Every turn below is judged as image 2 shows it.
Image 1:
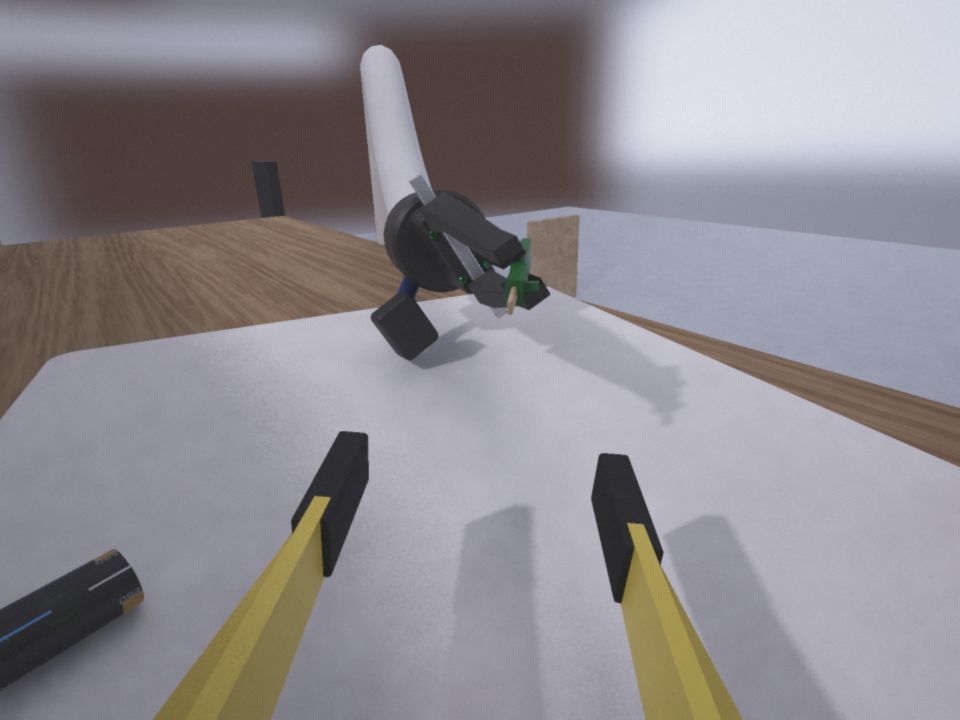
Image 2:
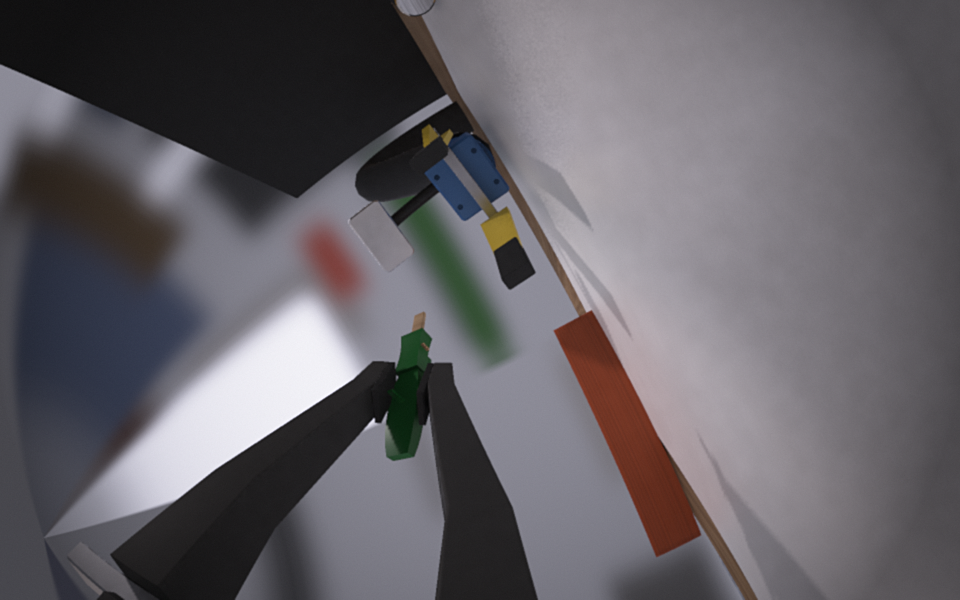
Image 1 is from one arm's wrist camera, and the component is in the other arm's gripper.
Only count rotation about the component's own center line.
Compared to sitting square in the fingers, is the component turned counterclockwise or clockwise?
Counterclockwise
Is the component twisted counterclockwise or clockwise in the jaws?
Counterclockwise
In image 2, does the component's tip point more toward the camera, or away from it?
Away
